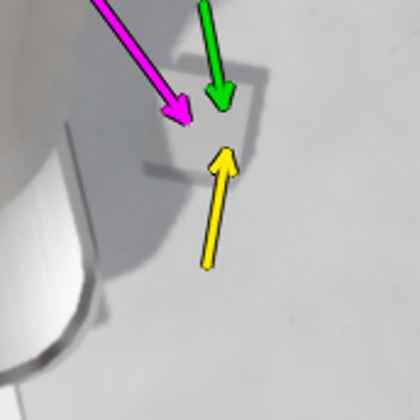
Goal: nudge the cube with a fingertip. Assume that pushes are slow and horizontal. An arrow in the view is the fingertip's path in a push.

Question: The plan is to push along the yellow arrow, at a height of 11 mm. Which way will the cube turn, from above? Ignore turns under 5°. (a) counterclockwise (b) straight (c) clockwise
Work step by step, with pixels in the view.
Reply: The push goes from (206, 265) to (226, 152).
In the view, it goes mostly up.
The center of mass is at (197, 132).
The push's line passes right of the center of mass.
Pushing up, right of the center of mass, turns it counterclockwise.
Answer: a
